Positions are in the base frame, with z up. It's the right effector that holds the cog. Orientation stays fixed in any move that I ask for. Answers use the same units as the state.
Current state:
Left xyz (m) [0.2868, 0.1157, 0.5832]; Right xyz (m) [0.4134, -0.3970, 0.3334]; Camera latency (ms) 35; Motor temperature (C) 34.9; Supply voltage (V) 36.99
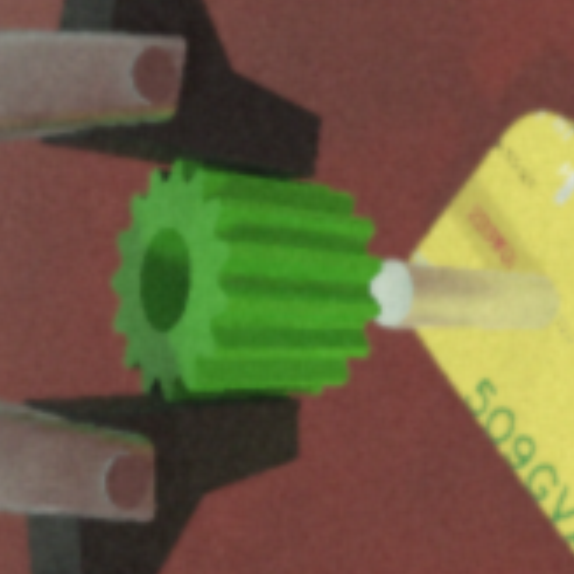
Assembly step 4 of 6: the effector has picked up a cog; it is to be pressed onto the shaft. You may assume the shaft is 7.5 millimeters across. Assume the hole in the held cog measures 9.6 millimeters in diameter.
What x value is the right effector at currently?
0.4134 m
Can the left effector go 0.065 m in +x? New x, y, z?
[0.3518, 0.1157, 0.5832]
